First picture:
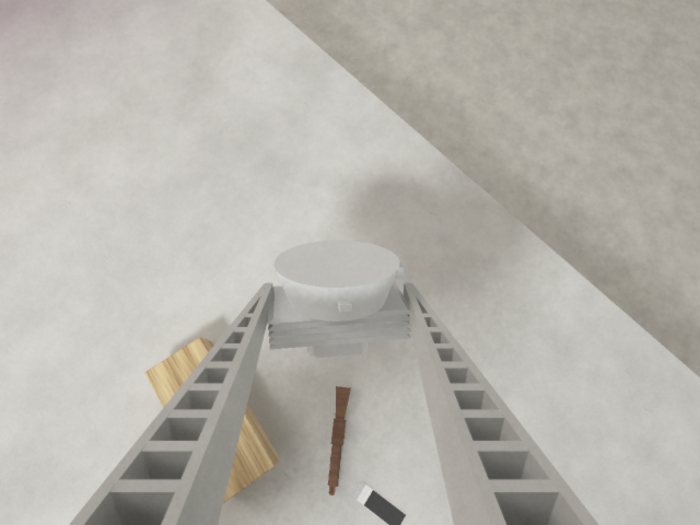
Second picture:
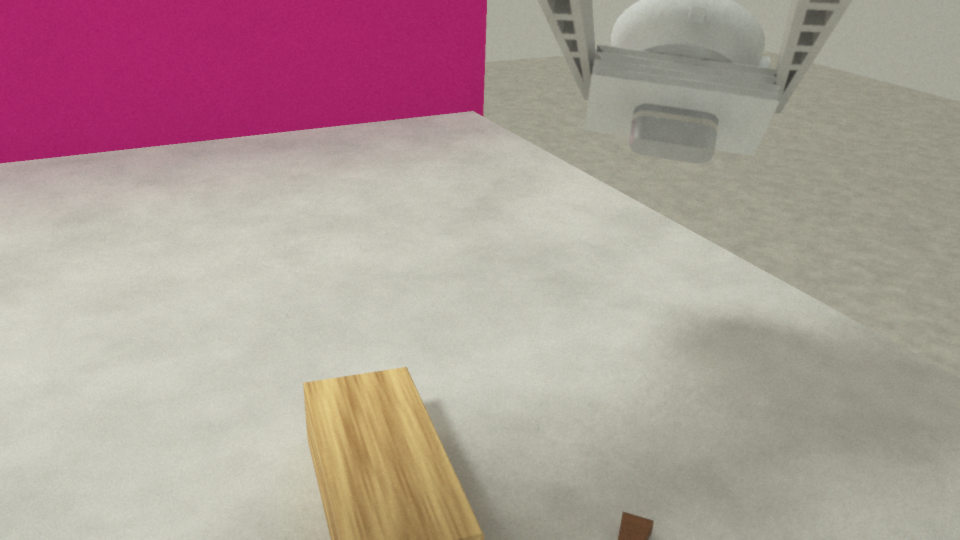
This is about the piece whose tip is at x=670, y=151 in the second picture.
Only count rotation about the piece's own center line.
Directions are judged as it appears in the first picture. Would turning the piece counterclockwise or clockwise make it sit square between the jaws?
Clockwise
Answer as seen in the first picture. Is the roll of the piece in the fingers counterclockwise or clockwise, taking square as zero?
Counterclockwise
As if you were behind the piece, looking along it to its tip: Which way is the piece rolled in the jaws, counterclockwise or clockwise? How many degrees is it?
8° counterclockwise
